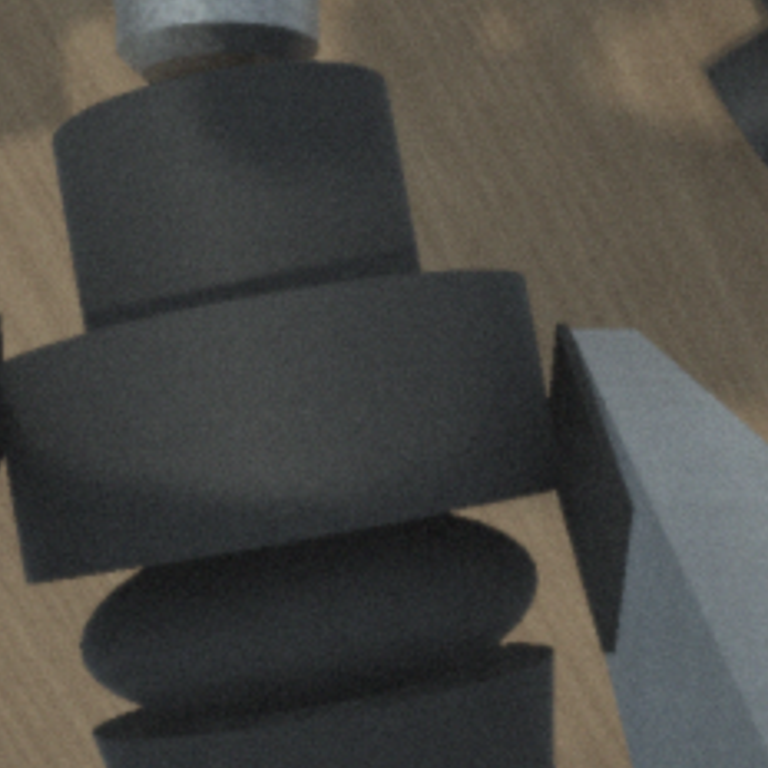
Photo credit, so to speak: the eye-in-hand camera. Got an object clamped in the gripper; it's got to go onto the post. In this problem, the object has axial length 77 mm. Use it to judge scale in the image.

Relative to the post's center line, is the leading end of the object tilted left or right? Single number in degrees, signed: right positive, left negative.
-9
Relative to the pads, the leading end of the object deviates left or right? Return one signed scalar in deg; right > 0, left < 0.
-11
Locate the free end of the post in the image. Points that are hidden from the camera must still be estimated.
(218,74)
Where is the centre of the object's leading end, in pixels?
(219,113)
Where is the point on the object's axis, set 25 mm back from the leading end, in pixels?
(272,408)
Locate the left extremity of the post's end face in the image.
(140,75)
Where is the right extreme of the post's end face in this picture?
(296,72)
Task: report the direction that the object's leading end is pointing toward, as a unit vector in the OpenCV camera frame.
[-0.18, -0.98, 0.05]
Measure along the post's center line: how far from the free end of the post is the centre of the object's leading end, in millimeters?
3.4 mm
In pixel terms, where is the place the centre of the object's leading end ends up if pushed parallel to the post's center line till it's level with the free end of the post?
(218,72)
